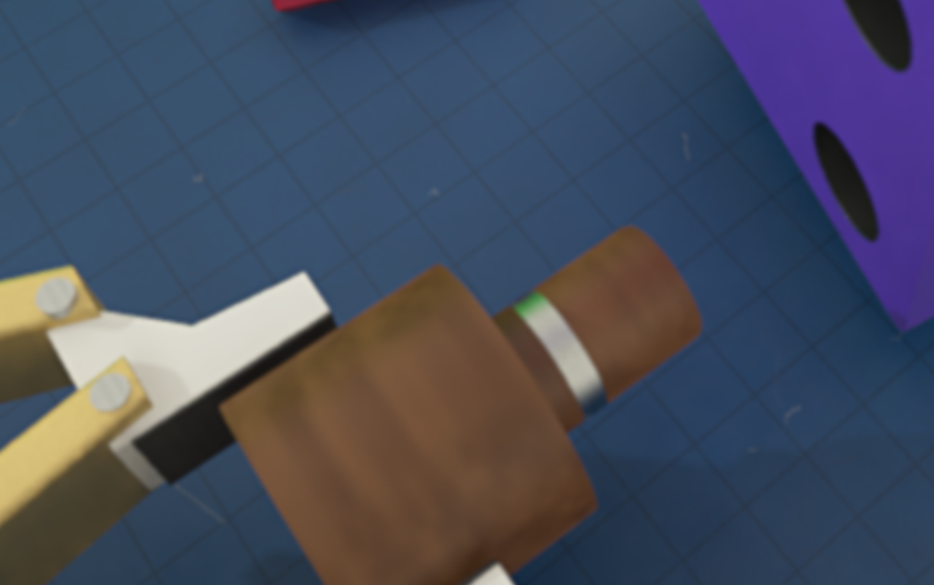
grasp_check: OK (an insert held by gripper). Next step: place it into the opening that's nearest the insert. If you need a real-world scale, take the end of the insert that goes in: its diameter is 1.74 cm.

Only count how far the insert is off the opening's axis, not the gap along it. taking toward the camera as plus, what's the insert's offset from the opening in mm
+2 mm
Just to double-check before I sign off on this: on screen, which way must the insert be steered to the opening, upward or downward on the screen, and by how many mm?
Upward, 1 mm
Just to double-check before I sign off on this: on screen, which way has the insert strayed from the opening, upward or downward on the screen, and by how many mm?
Downward, 1 mm
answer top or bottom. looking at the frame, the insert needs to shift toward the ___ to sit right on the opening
top
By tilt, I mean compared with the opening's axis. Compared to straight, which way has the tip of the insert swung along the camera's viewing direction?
Away from the camera
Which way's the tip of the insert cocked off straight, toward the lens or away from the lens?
Away
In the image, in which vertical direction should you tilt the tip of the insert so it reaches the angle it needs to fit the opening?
Down
